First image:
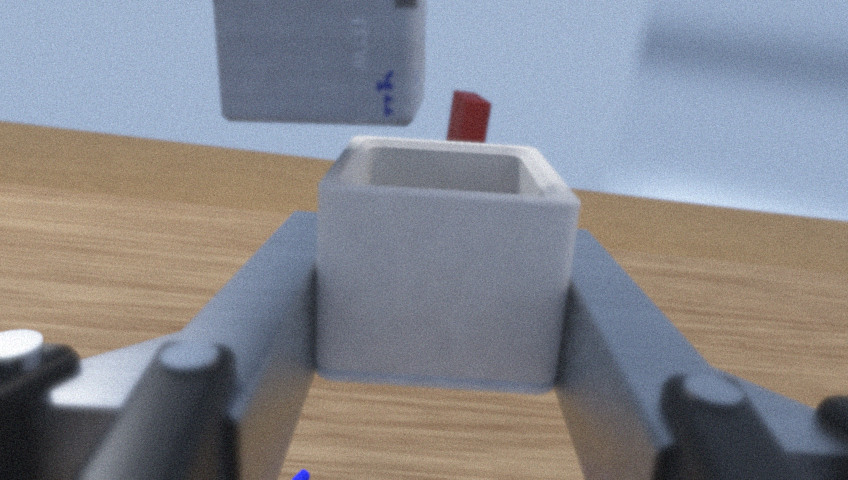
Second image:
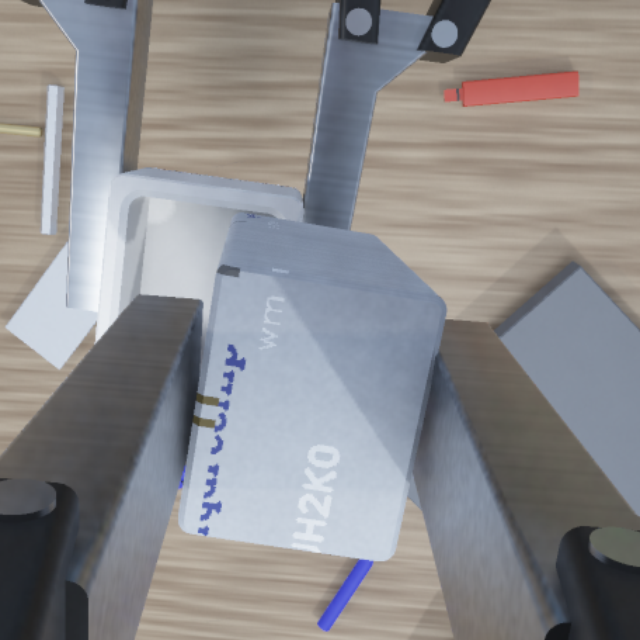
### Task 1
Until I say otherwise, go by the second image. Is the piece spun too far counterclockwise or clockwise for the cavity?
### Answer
Clockwise
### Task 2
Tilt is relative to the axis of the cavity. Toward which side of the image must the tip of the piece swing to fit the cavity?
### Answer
Right
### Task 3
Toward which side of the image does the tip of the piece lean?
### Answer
Left
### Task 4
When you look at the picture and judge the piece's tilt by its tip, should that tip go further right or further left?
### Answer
The tip should go further right.
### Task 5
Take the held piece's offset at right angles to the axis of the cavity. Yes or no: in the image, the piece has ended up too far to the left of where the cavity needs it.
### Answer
No
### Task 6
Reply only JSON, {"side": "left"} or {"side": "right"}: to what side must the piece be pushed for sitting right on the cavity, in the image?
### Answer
{"side": "left"}
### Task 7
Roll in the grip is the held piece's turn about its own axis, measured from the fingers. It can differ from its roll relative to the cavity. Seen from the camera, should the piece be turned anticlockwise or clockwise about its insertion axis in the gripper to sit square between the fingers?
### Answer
Anticlockwise
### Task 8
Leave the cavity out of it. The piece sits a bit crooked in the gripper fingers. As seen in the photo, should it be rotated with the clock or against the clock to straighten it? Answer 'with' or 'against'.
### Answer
against
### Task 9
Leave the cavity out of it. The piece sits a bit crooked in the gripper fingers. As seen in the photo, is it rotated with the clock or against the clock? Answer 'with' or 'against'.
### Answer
with
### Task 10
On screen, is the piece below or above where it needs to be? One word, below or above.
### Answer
below
